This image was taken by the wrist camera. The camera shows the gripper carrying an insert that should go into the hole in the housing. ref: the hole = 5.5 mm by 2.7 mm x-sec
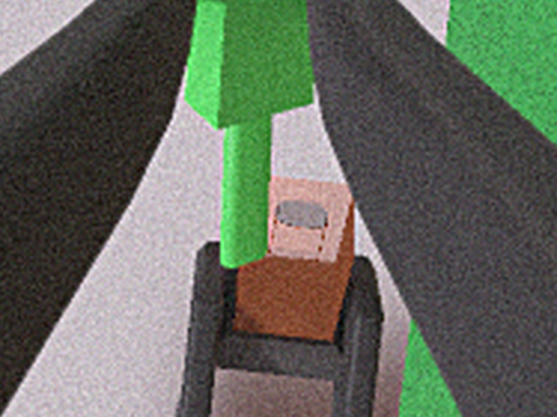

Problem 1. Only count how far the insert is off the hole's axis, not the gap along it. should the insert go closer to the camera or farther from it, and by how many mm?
farther from the camera, 9.1 mm
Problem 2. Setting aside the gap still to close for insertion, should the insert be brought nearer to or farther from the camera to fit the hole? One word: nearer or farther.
farther
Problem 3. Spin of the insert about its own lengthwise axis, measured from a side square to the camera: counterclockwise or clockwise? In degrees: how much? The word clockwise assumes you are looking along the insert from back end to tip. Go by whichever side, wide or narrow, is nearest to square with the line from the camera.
Counterclockwise, 32 degrees
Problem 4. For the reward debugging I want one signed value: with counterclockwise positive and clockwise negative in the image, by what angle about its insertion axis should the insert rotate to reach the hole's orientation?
-33°
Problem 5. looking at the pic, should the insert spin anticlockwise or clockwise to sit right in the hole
clockwise
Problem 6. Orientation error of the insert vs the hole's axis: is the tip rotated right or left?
Right
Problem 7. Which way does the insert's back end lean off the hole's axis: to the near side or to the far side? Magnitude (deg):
Far side, 26 degrees
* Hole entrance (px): (302, 214)
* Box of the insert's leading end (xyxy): [219, 246, 267, 268]
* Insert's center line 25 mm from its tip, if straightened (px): (270, 100)
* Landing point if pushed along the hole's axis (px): (238, 283)
